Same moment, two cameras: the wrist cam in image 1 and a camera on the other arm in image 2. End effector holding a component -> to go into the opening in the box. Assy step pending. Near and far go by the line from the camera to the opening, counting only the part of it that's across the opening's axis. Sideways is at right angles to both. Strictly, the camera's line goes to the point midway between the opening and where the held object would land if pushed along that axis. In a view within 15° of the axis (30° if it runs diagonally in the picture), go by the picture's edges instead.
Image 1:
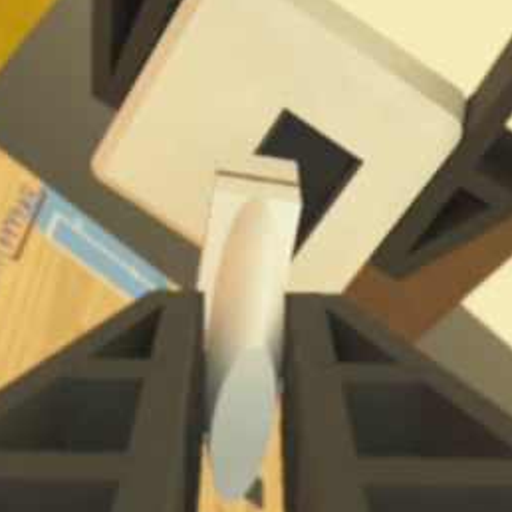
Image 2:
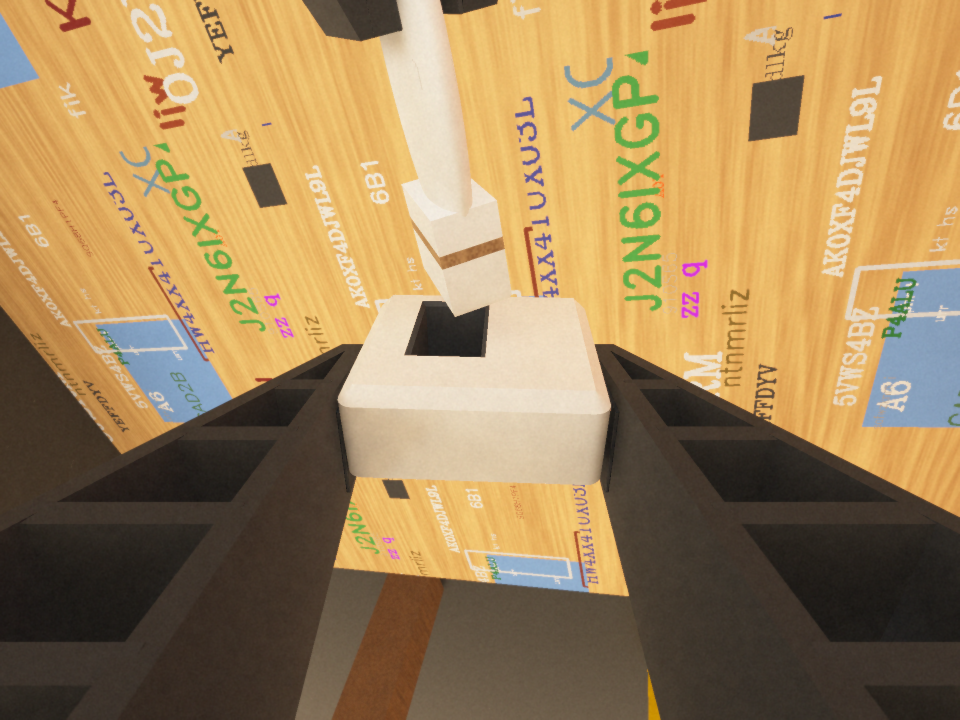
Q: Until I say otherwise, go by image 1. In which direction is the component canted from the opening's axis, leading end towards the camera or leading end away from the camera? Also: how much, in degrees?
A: 8 degrees away
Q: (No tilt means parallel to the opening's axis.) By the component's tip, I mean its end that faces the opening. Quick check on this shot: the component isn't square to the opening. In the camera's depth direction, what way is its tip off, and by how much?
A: Away from the camera, 8°
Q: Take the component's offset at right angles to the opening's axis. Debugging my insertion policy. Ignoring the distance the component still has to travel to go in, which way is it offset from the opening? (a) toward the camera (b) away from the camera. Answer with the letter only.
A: b
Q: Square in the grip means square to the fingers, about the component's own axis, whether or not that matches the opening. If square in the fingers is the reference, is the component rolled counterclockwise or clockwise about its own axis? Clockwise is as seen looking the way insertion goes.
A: clockwise
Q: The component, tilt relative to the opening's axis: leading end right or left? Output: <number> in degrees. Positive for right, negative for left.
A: -10
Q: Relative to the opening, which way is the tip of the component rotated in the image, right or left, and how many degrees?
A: Left, 10 degrees
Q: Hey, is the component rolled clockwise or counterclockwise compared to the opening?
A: counterclockwise
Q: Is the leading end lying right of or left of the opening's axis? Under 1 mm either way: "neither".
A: left
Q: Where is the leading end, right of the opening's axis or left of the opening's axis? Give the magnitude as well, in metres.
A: 0.0028 m left
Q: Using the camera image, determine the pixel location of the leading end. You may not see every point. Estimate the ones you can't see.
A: (246, 217)
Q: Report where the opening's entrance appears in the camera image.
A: (283, 193)
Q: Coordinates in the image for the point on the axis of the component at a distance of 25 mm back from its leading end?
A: (244, 296)
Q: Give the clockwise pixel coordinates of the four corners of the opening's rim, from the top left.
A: (285, 114), (357, 162), (281, 266), (213, 221)
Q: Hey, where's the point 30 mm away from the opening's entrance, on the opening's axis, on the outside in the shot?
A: (233, 288)
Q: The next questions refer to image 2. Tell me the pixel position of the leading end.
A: (465, 284)
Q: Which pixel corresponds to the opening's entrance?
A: (450, 326)
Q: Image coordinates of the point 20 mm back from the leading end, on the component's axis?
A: (441, 172)
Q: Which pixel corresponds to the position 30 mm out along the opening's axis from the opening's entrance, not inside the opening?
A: (444, 147)
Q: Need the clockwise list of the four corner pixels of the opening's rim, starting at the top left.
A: (425, 302), (485, 303), (480, 354), (409, 353)
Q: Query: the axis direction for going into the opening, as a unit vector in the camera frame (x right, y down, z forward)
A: [0.00, 0.86, 0.50]
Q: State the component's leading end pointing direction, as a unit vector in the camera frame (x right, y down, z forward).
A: [0.17, 0.77, 0.61]
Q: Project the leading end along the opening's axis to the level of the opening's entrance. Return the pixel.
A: (466, 319)
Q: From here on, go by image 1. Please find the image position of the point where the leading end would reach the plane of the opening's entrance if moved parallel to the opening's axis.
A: (256, 198)
